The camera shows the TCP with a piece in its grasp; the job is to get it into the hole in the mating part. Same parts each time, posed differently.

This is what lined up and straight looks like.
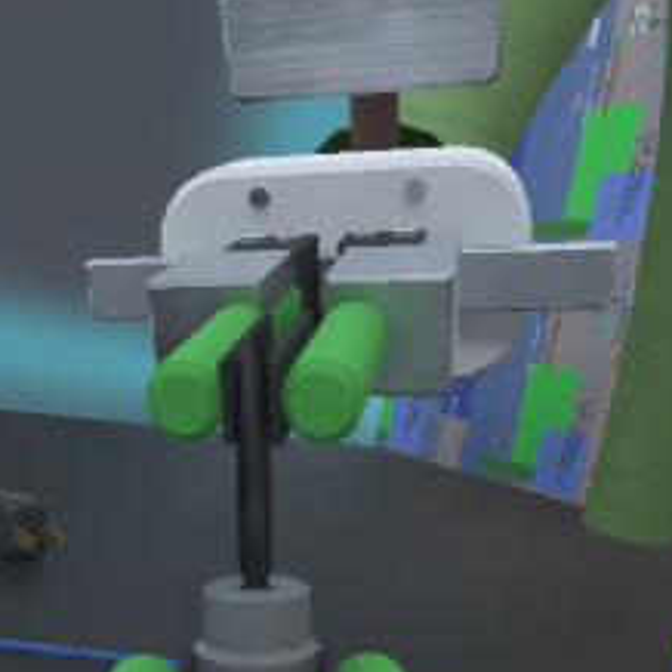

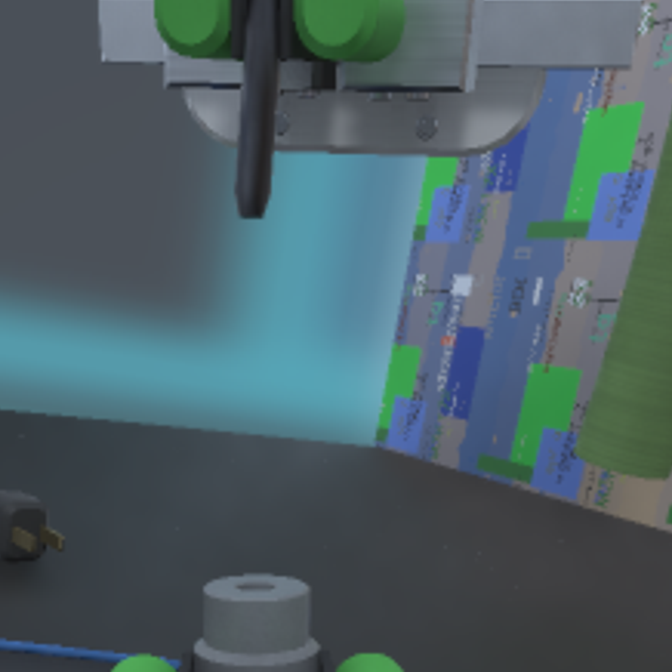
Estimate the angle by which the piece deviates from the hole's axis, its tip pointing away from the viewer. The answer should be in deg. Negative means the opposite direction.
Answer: +0.7

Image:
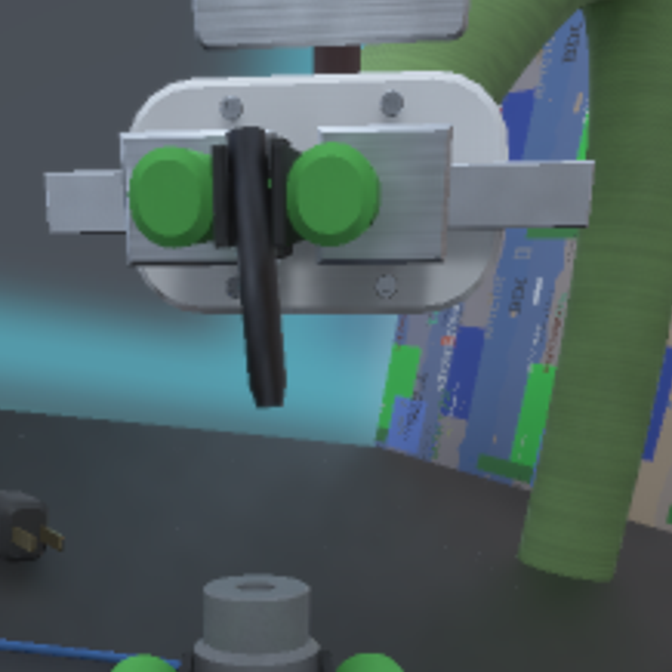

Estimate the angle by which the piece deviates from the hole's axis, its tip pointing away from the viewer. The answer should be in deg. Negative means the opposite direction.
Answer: -1.0

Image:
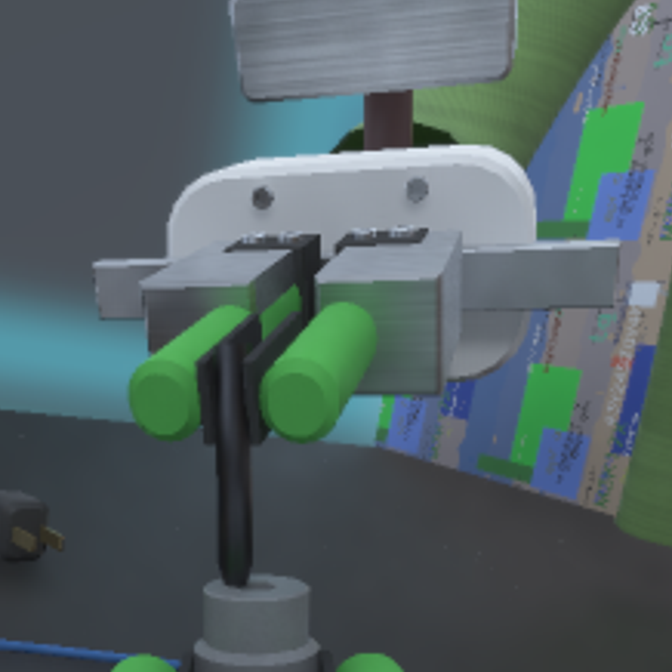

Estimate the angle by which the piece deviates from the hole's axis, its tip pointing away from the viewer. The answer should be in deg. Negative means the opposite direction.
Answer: 0.0

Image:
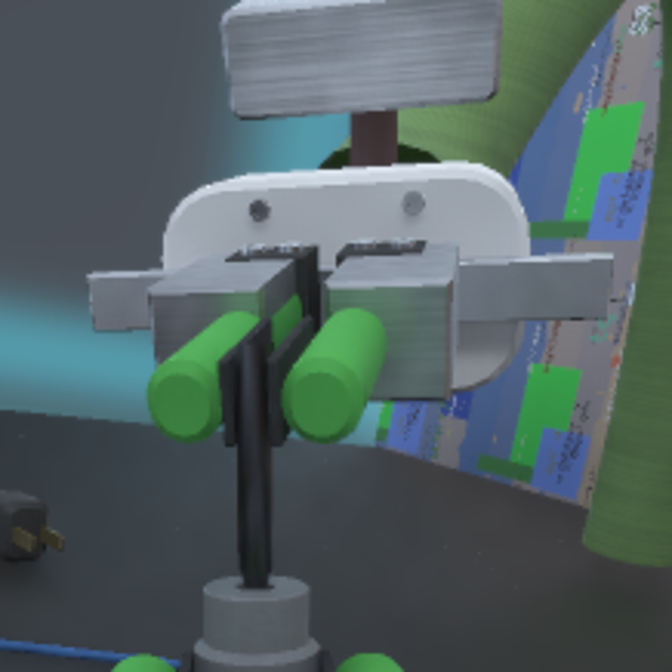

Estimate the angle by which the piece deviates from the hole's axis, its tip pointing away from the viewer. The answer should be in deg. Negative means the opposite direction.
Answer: 0.0

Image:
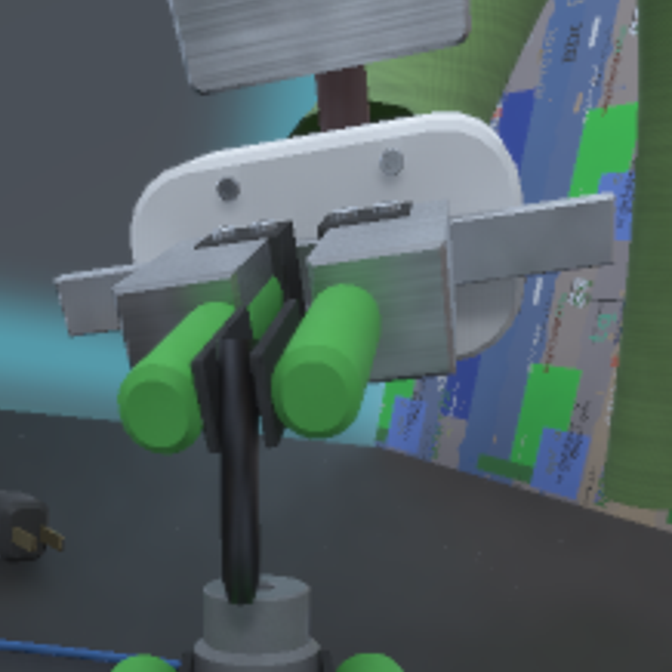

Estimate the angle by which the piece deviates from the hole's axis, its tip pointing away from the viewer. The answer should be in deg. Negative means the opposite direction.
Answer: +1.2

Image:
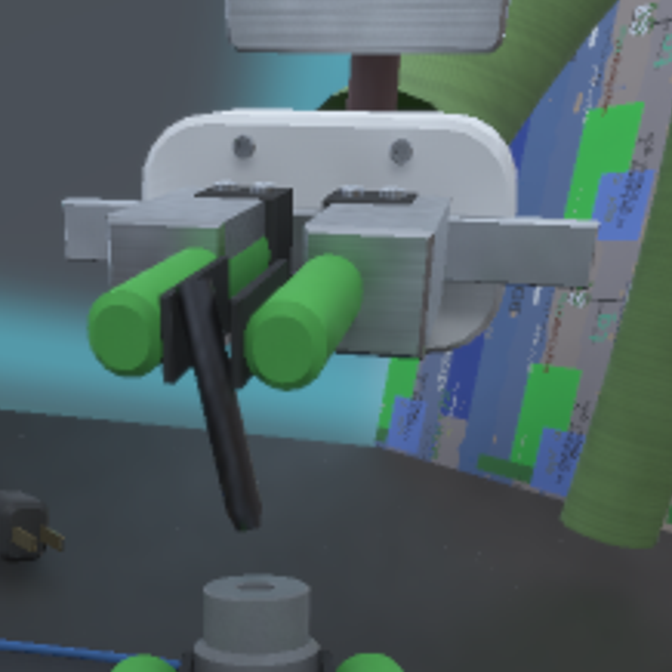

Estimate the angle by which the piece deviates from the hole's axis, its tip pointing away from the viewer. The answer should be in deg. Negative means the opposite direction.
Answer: -3.3
